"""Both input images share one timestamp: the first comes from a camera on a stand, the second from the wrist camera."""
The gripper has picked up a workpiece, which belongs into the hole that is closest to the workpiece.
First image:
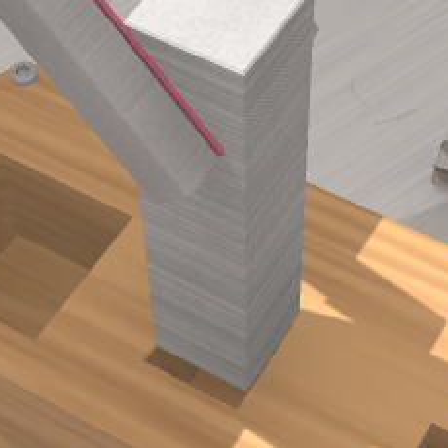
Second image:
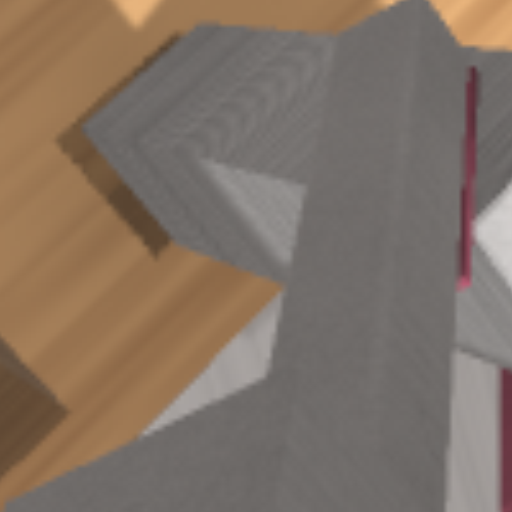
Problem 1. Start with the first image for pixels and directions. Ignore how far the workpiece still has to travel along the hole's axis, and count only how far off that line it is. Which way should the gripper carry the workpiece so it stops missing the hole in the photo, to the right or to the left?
It should carry it to the left.
